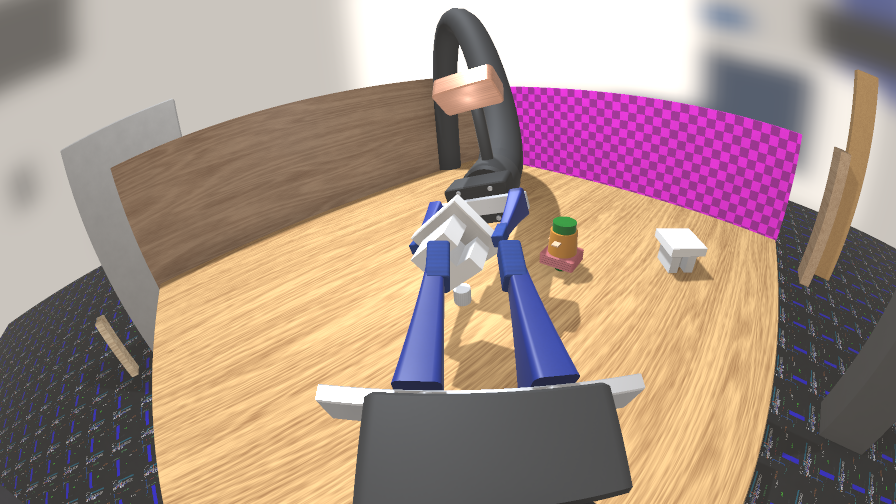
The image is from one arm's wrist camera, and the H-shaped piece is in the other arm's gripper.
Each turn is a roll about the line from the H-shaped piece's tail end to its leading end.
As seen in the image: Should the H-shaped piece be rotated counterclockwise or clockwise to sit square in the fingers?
clockwise

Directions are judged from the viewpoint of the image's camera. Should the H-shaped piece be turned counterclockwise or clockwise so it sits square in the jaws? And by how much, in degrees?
clockwise, 28°

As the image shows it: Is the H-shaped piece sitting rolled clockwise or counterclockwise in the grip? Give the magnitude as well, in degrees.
counterclockwise, 28°

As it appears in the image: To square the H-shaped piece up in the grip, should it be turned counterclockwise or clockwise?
clockwise
